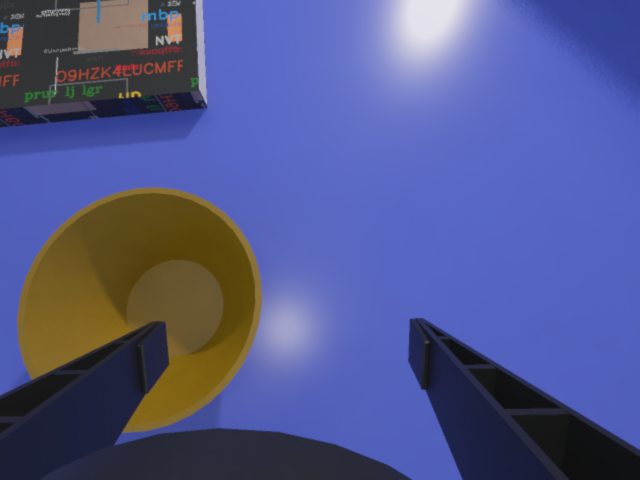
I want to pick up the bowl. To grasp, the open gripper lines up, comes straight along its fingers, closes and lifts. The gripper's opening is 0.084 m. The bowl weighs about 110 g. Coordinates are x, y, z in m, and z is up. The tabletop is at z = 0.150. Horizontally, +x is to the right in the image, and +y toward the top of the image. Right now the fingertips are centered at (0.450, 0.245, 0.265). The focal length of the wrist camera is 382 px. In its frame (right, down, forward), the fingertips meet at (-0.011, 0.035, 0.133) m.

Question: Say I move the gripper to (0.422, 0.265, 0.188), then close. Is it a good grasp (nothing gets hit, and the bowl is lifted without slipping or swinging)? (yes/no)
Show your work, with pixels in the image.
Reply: Open fingertips: (174, 301) and (325, 299)
Their height above the table: 0.038 m
Way in: clear.
The fingers overlap it by 0.020 m from their tips.
Width at the pads: 0.013 m
Once gripped, the pads press on it about 15° from head-on.
Weight: about 110 g
Center of mass: (163, 304)
That's more twist than the pads can resist.
Answer: no

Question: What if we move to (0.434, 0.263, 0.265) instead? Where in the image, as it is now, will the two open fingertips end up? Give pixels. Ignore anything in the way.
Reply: (129, 291) and (362, 288)

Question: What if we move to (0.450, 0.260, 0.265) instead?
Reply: (172, 298) and (406, 295)

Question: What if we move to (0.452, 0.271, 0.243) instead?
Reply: (197, 277) and (397, 274)
